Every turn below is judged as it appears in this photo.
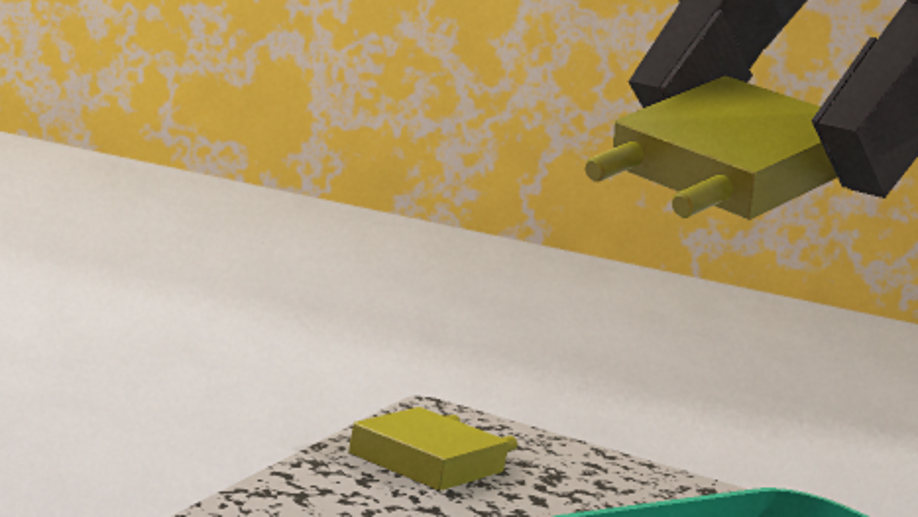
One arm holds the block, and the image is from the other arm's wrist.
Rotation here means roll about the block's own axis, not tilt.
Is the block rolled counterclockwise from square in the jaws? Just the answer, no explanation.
no
